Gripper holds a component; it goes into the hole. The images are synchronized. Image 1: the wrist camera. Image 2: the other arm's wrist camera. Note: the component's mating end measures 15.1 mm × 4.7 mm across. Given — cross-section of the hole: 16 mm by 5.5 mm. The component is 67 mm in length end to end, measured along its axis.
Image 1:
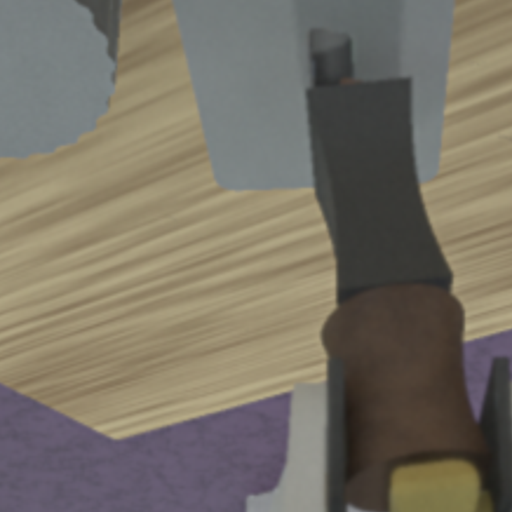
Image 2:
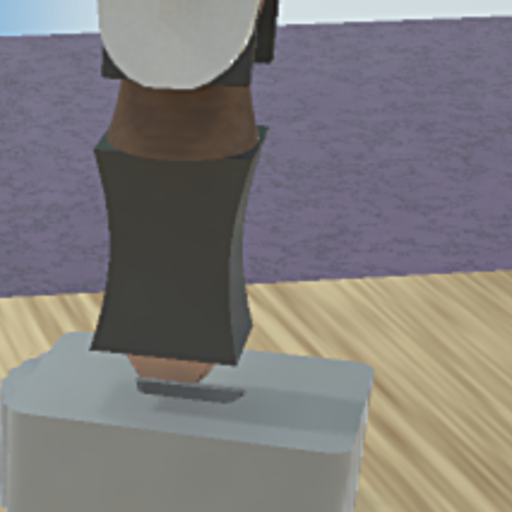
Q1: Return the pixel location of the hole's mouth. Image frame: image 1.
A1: (333, 75)

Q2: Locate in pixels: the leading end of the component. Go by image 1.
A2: (353, 104)

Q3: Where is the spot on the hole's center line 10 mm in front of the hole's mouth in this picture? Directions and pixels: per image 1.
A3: (335, 133)

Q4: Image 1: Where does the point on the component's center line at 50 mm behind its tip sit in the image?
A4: (411, 434)

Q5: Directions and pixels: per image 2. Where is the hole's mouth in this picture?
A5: (187, 390)

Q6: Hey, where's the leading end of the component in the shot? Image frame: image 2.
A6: (169, 375)

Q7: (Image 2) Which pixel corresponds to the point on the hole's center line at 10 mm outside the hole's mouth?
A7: (193, 326)

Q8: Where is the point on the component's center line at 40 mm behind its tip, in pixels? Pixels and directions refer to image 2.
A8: (183, 106)

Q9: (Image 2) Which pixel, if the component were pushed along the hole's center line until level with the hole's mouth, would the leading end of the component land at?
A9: (168, 395)

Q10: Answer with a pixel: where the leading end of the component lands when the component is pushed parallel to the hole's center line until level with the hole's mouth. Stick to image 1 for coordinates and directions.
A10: (352, 87)

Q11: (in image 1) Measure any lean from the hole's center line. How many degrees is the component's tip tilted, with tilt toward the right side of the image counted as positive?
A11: -5.3°

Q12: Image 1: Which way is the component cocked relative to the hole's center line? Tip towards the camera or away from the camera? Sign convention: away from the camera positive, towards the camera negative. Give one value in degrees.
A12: -0.3

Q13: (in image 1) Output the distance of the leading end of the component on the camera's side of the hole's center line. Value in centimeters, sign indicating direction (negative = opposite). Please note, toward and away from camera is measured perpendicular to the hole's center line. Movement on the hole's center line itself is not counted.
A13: -0.24

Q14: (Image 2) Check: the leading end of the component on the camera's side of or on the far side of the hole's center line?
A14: Camera's side
